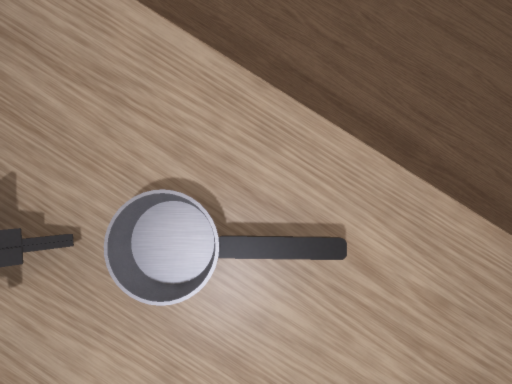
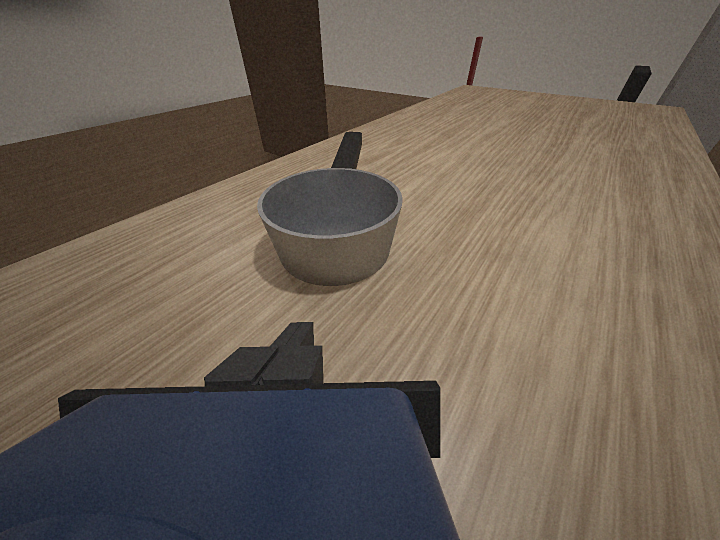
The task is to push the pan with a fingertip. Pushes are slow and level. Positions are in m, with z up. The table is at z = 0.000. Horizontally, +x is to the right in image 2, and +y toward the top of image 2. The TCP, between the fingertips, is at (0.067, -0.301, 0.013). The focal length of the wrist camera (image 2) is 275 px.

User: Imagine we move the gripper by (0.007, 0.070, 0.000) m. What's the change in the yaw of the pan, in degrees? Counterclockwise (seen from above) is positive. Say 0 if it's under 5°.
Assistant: 0
